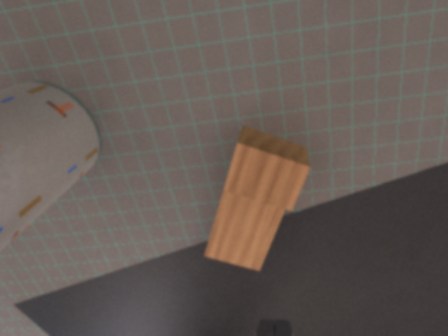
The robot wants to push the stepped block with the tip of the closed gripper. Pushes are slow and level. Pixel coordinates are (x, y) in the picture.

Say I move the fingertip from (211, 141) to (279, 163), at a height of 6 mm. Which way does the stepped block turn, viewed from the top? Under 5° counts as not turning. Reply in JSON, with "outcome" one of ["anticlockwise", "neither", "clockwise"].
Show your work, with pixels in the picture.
In the picture, it goes mostly right.
The center of mass is at (256, 194). Projected to the push's height, it's at (257, 190).
The push's line passes above the center of mass.
Pushing right, above the center of mass, turns it clockwise.
Answer: {"outcome": "clockwise"}
